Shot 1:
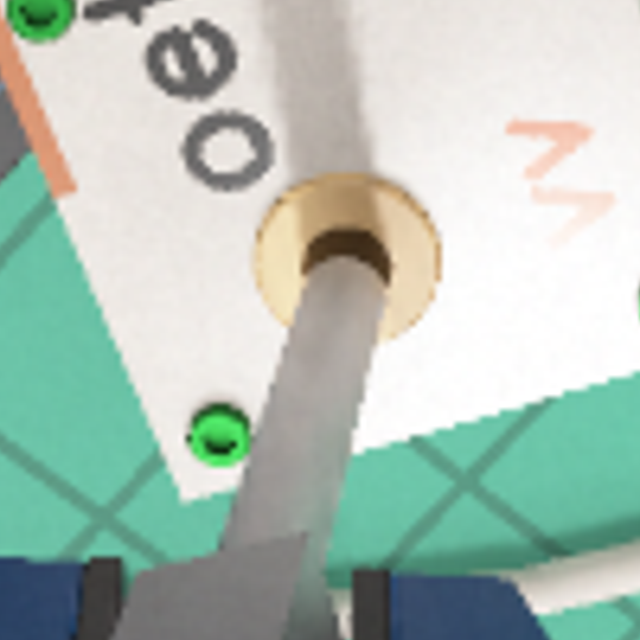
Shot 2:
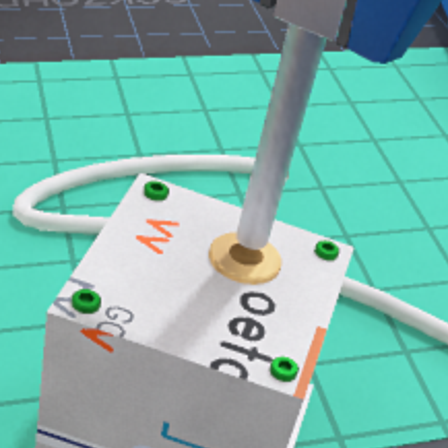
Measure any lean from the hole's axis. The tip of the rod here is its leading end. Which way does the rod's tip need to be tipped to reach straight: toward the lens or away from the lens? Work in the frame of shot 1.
Toward the lens, by 5°.

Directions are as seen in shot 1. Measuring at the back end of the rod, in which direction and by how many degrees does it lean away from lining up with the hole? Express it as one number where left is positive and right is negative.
+4°

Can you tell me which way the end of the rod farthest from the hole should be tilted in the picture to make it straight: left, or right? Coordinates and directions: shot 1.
Right

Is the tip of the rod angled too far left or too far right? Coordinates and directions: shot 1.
Too far right
